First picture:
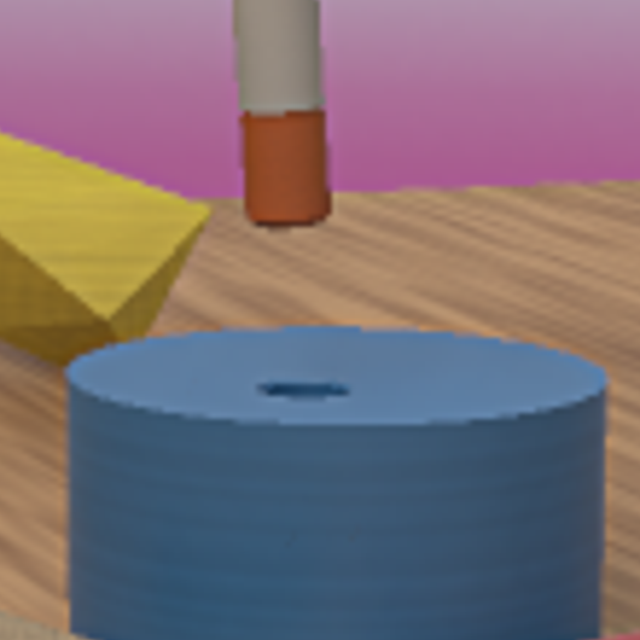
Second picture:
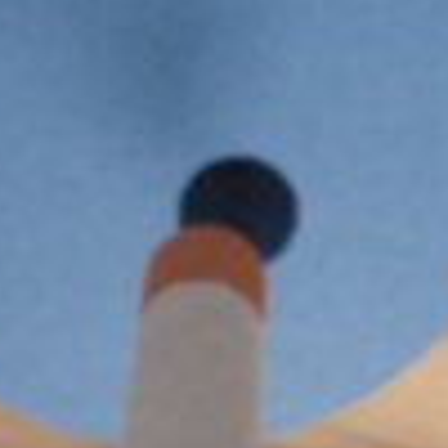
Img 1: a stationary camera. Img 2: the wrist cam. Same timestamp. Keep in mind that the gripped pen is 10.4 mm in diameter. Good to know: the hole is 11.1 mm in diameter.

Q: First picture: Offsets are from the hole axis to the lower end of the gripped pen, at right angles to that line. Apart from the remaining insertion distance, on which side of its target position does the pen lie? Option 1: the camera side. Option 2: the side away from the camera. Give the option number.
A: 2

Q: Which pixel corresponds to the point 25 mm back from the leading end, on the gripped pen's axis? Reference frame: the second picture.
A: (195, 395)

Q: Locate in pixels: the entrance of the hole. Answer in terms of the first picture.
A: (304, 388)

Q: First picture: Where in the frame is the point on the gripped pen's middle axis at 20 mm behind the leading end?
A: (278, 58)

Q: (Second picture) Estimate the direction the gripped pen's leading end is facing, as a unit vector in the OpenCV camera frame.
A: [0.07, -0.37, 0.93]

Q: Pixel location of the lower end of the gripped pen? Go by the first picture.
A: (289, 223)

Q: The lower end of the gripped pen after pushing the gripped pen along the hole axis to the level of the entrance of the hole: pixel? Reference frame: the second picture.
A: (203, 213)

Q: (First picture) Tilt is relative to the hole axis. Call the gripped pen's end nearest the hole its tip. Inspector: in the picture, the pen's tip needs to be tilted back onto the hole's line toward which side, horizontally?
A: Left

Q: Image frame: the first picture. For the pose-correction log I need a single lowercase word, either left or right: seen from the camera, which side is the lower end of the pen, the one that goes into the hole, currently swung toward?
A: right

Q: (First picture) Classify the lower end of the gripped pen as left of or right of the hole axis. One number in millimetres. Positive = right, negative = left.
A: -2.0

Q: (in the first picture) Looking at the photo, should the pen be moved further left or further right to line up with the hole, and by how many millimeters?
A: Further right, 2.0 mm

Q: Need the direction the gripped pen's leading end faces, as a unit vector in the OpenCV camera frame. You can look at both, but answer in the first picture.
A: [0.05, 0.96, 0.27]

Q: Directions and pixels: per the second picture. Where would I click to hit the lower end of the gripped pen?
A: (205, 278)

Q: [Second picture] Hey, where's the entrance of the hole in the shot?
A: (237, 214)

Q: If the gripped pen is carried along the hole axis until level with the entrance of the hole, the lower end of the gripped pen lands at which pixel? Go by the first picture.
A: (288, 384)

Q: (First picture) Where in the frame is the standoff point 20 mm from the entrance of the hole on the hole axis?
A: (305, 226)

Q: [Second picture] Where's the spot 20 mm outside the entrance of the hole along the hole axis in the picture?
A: (242, 279)

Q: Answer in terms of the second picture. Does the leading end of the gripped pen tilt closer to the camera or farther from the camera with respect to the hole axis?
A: closer

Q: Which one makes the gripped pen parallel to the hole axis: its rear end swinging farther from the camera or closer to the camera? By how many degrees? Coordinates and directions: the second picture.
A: closer, 3°
